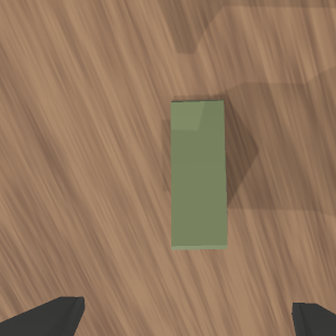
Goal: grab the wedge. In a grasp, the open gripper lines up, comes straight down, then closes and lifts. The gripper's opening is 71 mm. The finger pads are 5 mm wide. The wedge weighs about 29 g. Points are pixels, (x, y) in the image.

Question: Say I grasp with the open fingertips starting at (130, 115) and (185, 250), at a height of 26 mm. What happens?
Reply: It slips out as the fingers close.
